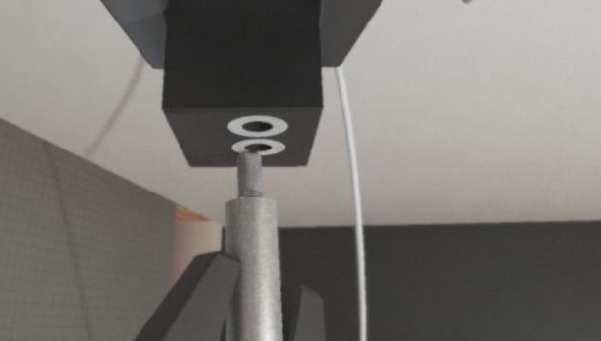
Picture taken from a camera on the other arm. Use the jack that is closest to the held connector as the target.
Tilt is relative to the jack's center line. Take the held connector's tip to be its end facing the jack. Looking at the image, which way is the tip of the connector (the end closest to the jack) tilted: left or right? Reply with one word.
left

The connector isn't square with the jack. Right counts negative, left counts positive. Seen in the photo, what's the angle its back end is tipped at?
-2°

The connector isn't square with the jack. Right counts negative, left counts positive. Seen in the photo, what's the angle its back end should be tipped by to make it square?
2°

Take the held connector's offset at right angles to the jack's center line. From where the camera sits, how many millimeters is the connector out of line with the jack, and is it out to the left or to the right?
2.0 mm, to the left

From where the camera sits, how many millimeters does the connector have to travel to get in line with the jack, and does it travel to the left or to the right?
2.0 mm, to the right

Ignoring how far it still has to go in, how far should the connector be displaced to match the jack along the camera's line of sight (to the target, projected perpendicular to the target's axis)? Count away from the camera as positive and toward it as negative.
-4.0 mm

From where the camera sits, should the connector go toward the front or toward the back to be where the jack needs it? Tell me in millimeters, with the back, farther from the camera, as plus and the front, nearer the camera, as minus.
-4.0 mm
